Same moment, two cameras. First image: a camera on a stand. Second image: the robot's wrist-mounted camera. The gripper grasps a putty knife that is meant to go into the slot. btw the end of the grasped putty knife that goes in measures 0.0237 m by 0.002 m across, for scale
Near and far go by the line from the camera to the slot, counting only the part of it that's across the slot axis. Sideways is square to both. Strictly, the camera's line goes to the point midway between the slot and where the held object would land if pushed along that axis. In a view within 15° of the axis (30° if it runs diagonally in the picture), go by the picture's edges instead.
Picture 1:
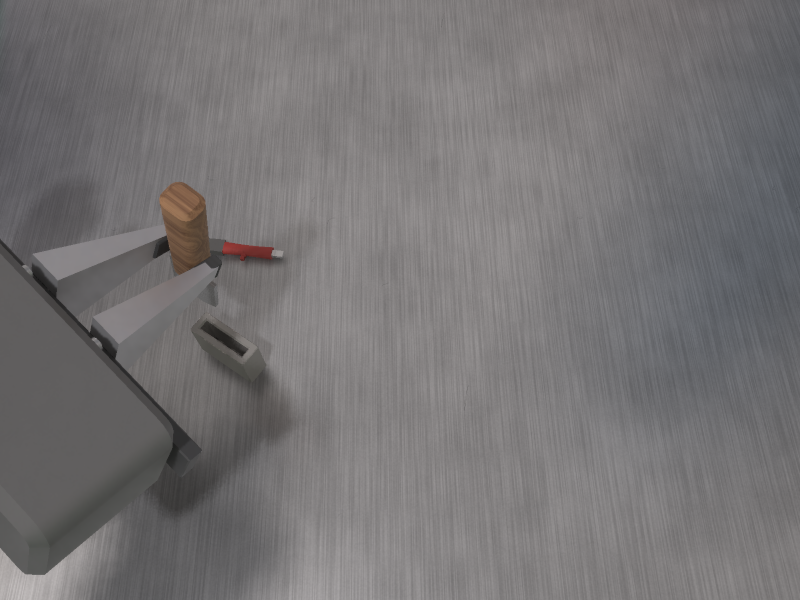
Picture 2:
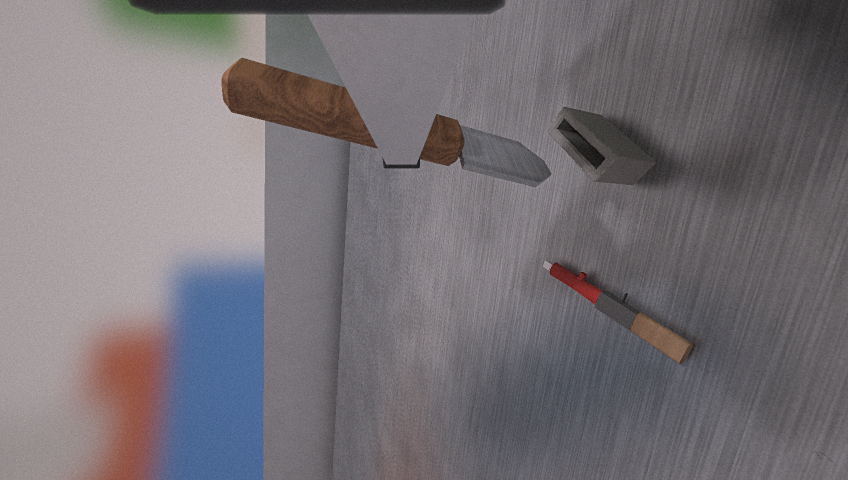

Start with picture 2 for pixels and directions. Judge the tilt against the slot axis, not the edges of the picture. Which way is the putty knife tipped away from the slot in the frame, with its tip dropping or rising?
dropping
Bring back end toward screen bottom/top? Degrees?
Toward screen bottom, 6.8°
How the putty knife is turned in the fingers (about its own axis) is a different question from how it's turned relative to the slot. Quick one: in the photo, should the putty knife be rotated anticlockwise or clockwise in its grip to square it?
It should be rotated clockwise in its grip.
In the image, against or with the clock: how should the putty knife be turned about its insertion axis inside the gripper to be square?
with the clock
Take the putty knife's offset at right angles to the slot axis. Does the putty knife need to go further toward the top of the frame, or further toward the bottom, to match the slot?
Further toward the top
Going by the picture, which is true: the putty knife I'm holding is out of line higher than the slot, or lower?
lower
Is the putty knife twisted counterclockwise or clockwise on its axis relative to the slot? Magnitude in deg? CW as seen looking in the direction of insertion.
Counterclockwise, 0.5°
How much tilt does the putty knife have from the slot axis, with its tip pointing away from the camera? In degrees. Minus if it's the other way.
-13.1
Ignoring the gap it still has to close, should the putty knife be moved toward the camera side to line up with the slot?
No
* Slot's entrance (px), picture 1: (223, 337)
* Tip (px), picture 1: (197, 295)
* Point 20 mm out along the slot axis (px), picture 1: (213, 319)
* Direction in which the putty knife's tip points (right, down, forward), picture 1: [-0.19, 0.34, 0.92]
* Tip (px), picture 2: (547, 168)
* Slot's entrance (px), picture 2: (577, 142)
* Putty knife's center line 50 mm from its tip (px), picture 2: (406, 130)
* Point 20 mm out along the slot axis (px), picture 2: (539, 135)
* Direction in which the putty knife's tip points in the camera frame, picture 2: [0.95, 0.18, 0.25]
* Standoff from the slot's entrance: 22 mm
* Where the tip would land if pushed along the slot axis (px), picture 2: (591, 173)
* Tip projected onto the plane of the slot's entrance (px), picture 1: (208, 317)
